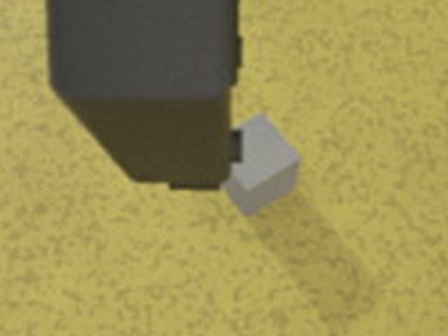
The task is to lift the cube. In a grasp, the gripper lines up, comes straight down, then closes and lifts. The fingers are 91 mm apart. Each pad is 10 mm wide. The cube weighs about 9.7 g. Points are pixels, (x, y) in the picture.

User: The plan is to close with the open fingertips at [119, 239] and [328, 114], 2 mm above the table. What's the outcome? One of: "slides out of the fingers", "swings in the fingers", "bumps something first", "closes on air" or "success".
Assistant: success
